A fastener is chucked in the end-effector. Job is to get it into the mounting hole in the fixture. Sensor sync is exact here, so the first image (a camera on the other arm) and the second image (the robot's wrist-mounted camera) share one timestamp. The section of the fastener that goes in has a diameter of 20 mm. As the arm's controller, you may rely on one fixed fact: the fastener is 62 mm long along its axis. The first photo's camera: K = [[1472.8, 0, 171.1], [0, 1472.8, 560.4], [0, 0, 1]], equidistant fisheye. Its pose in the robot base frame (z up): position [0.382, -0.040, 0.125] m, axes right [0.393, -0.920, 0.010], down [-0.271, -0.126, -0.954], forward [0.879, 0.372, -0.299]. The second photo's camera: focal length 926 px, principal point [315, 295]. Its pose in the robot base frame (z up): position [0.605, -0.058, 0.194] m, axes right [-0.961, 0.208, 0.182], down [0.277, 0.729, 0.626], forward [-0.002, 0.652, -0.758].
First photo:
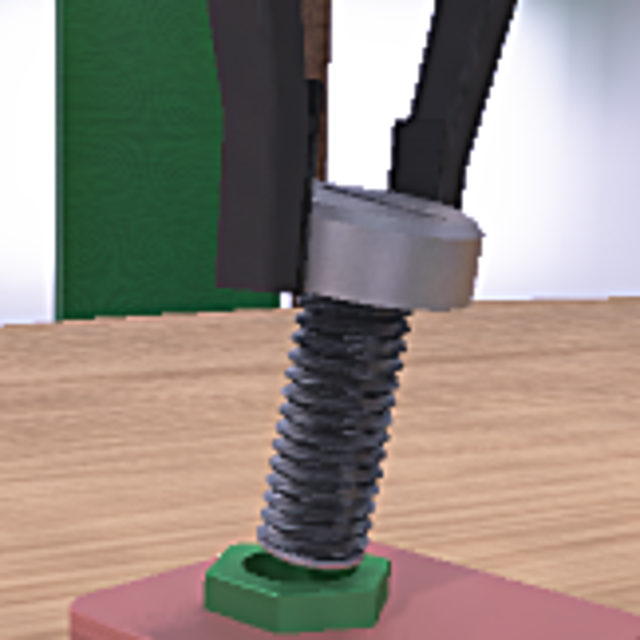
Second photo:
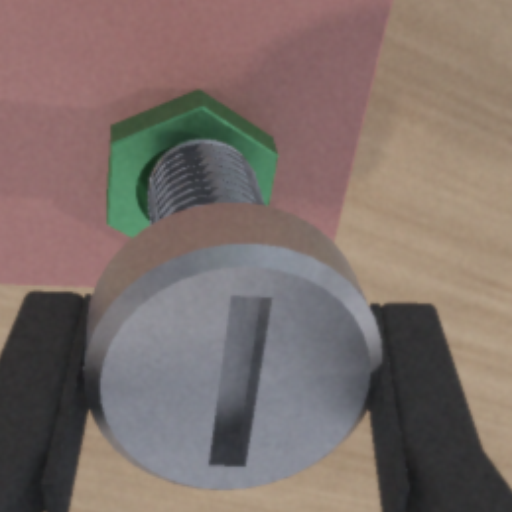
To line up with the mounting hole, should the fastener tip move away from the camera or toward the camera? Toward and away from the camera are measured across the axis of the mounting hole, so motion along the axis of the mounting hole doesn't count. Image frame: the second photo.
Away

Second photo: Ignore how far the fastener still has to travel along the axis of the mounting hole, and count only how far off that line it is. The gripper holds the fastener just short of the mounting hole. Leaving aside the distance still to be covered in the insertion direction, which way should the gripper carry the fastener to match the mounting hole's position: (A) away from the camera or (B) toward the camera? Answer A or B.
A

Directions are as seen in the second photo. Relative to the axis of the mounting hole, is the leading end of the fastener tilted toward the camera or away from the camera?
Away

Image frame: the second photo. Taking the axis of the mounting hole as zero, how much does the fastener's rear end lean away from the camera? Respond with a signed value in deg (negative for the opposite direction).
-8.9

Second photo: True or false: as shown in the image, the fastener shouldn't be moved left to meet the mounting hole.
False

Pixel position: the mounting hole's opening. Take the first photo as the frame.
[299, 565]

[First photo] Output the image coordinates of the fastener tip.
[310, 549]

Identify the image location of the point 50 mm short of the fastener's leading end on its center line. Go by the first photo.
[361, 271]

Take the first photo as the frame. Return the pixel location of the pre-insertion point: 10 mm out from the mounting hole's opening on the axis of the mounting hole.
[301, 511]

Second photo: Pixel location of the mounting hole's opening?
[192, 191]

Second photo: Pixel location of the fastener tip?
[202, 187]

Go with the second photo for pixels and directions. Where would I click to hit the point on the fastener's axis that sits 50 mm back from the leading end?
[229, 334]

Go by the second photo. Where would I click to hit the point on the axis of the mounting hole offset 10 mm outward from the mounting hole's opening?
[196, 221]

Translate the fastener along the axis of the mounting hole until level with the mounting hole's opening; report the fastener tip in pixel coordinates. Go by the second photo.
[200, 175]

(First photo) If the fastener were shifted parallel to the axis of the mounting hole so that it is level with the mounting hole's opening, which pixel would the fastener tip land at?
[309, 571]

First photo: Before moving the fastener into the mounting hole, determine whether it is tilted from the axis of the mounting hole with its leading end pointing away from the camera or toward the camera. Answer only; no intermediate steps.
Away

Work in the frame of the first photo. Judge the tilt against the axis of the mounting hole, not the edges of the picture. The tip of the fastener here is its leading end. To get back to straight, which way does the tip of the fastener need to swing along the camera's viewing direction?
Toward the camera

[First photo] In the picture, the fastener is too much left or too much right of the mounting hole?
Too much right

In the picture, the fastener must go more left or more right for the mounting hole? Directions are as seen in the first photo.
More left
